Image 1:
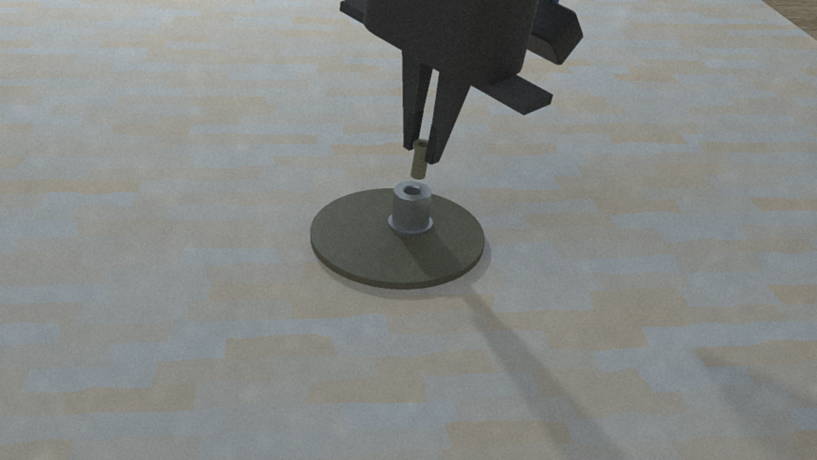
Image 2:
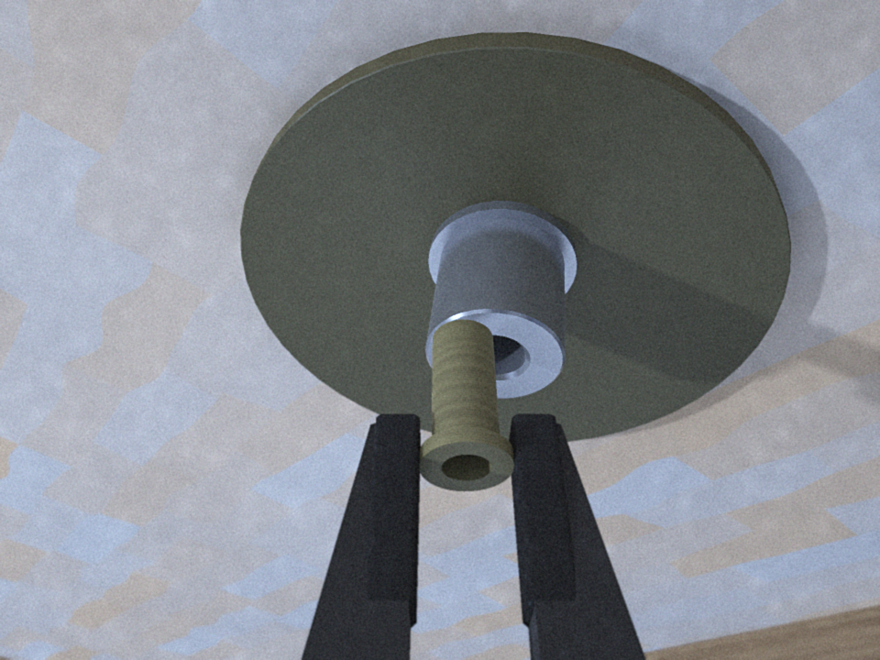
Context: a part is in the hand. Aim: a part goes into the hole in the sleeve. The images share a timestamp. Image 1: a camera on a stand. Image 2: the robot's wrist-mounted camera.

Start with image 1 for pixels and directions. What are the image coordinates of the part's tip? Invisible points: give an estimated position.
[417, 175]

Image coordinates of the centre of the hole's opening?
[412, 190]

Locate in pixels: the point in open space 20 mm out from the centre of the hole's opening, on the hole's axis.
[414, 158]

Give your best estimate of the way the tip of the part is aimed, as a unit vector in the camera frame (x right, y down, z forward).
[-0.15, 0.80, 0.59]

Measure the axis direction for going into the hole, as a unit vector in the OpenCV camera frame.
[-0.06, 0.84, 0.53]

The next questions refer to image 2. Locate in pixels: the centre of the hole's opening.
[494, 358]

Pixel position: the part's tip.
[462, 340]

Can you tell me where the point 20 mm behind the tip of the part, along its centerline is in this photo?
[466, 465]

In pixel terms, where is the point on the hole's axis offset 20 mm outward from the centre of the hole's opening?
[485, 474]

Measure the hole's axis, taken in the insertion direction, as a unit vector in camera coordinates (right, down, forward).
[0.11, -0.75, 0.65]

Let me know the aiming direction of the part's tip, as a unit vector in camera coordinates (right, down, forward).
[0.00, -0.74, 0.67]

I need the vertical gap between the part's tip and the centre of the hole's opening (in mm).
4.2 mm

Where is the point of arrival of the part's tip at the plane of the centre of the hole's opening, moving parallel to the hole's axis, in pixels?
[465, 317]

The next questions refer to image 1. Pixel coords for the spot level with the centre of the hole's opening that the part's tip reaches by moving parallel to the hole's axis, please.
[417, 182]

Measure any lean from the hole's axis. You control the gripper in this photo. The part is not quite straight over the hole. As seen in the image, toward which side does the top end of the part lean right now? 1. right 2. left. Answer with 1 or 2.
1

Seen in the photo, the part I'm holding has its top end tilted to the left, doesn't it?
No

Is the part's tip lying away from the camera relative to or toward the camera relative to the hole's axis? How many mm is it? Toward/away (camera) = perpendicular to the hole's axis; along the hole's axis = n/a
away, 9.6 mm

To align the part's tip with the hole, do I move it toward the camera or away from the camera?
toward

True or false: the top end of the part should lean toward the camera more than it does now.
False

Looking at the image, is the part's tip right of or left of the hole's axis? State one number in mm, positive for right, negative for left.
2.3

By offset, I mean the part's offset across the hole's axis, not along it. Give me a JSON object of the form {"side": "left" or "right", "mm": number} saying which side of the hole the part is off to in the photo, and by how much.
{"side": "right", "mm": 2.3}
